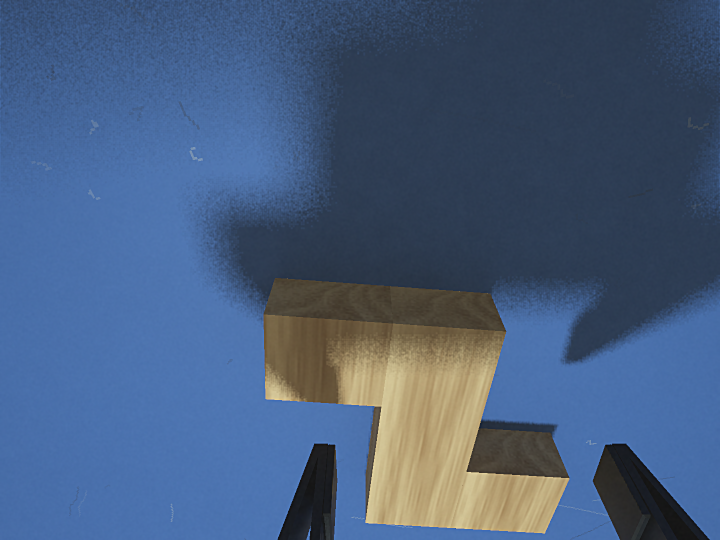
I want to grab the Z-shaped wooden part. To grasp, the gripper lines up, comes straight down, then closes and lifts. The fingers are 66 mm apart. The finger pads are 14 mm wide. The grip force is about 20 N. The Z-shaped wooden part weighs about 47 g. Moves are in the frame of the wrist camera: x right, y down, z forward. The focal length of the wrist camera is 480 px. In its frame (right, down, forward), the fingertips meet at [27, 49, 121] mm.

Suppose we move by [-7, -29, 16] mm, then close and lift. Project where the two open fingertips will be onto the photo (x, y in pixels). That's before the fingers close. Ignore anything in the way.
[313, 340] and [544, 339]

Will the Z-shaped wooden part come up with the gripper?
No

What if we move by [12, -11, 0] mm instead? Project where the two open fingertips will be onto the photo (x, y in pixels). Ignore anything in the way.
[382, 420] and [643, 420]

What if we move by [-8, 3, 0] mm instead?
[305, 473] and [567, 474]

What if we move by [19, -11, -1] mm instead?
[410, 421] and [674, 421]

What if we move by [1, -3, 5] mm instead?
[342, 444] and [593, 444]

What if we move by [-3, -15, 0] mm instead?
[324, 403] and [586, 403]
